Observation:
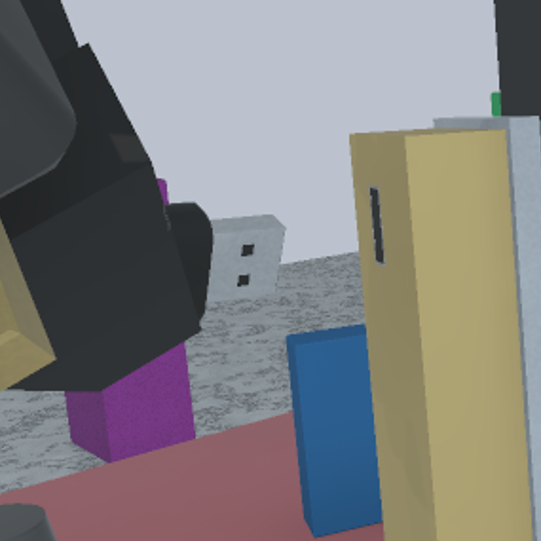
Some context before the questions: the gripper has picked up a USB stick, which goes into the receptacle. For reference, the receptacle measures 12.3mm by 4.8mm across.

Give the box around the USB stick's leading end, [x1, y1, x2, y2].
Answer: [263, 213, 286, 293]
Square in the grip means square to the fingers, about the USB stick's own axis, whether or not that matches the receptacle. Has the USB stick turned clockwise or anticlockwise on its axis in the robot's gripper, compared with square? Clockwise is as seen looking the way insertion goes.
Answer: anticlockwise
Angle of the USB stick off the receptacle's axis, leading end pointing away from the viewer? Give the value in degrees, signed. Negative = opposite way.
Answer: +15
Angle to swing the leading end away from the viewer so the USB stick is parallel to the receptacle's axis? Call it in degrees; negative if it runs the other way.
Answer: -15
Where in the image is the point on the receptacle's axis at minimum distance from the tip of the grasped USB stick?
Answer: [272, 237]
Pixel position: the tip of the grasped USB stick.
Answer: [275, 253]
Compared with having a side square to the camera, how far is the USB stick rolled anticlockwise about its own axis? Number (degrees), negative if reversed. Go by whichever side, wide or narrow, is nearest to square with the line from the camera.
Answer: -33
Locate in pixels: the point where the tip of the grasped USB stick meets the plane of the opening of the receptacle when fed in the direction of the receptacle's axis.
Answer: [379, 241]
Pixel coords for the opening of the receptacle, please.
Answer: [377, 225]
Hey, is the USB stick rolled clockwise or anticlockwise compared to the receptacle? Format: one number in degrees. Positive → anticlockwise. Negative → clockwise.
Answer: -25
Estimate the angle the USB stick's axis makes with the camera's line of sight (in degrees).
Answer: 65 degrees
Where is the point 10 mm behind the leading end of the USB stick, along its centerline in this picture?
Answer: [211, 261]
